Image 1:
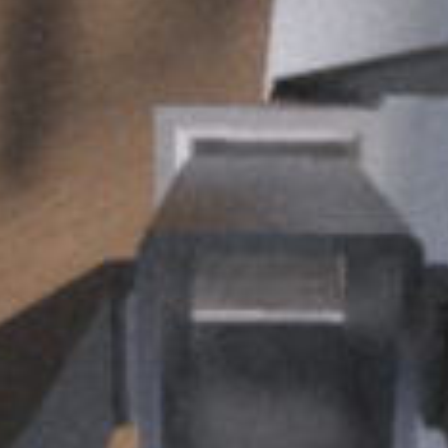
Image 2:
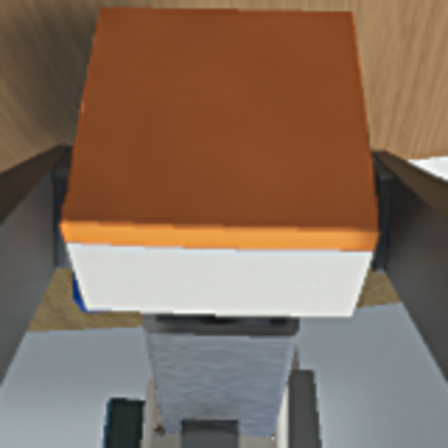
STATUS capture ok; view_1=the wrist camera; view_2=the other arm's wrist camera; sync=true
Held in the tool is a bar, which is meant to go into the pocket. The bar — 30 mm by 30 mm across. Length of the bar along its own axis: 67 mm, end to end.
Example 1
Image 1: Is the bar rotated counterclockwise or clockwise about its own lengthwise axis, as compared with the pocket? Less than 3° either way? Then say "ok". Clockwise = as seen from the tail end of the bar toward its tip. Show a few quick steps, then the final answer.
Across its tip, its midline runs from x=179, y=245 to x=359, y=248
Matched to the pocket, that would run from x=179, y=245 to x=359, y=248
So it's rolled about 0°
=> ok
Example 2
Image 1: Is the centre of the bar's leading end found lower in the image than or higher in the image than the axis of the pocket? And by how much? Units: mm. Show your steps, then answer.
Tip at x=269, y=246, pocket at x=267, y=221
Gap along the axis ≈ 23.0 mm
Pushed straight in, it lands at x=267, y=222
Its miss has a component of 1.1 px toward the bottom of the picture
Scale that way ≈ 5.26 px/mm
Offset = 1.1 / 5.26 = 0.2 mm
=> 0.2 mm lower
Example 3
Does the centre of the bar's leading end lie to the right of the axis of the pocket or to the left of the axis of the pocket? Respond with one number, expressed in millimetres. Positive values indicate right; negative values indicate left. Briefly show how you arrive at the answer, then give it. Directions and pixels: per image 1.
Tip at x=269, y=246, pocket at x=267, y=221
Gap along the axis ≈ 23.0 mm
Pushed straight in, it lands at x=267, y=222
Its miss has a component of 0.0 px right
Scale that way ≈ 5.34 px/mm
Offset = 0.0 / 5.34 = 0.0 mm
=> 0.0
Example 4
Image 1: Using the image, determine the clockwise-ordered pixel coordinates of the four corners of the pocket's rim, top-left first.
x=186, y=139, x=351, y=141, x=346, y=301, x=186, y=299
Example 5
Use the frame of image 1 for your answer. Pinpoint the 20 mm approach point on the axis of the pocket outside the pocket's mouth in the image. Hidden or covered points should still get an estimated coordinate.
x=269, y=242
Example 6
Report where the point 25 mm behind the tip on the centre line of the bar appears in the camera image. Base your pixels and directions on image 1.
x=272, y=281
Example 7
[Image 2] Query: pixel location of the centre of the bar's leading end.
x=222, y=267
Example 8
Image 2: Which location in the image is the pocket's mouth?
x=222, y=203
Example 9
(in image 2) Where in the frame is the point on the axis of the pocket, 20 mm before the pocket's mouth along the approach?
x=221, y=259
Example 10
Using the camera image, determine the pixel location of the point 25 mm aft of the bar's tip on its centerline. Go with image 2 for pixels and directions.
x=222, y=319
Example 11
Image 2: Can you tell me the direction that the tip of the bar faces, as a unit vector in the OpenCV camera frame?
[-0.02, -0.67, -0.74]
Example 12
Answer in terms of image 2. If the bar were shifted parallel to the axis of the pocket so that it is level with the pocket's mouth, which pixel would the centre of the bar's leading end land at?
x=223, y=203
